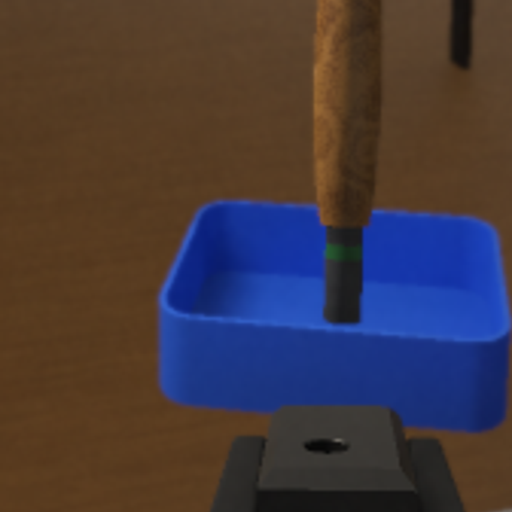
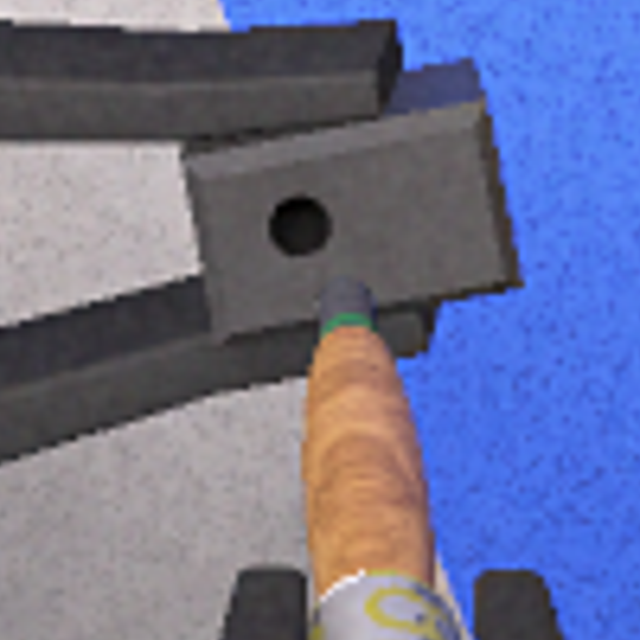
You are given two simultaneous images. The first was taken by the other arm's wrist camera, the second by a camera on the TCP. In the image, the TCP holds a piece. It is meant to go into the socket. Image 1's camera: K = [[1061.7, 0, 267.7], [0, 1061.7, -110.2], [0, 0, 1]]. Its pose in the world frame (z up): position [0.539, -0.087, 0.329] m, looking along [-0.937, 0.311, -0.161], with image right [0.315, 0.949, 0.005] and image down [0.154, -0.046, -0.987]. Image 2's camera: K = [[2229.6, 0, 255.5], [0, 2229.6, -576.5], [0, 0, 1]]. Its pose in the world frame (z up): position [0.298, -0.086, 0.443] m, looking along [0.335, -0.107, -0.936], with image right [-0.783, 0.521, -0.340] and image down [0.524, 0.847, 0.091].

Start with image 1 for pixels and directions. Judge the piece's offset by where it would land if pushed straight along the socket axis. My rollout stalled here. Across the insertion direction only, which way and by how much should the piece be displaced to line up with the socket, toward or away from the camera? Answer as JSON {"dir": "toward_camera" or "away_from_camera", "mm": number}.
{"dir": "toward_camera", "mm": 3.7}

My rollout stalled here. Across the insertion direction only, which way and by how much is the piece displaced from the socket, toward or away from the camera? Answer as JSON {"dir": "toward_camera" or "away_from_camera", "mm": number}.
{"dir": "away_from_camera", "mm": 3.7}

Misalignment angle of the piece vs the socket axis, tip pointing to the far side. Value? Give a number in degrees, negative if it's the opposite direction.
0.3

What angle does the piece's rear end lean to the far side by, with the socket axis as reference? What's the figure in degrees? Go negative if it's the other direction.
-0.3

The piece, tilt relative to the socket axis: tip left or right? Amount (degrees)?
2.6° left

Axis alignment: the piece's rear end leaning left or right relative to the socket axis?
right
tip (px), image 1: (342, 321)
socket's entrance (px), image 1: (326, 445)
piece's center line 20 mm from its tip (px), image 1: (345, 177)
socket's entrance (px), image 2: (300, 227)
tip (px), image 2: (345, 301)
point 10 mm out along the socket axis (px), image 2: (302, 263)
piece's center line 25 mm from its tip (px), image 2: (358, 426)
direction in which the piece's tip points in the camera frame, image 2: [-0.01, -0.04, 1.00]
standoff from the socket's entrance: 15.5 mm
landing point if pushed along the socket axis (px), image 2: (339, 244)
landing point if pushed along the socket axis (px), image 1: (344, 437)

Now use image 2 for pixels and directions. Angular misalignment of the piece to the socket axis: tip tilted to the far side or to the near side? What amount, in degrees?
2.6° to the near side

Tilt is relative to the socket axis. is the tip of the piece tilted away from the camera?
no
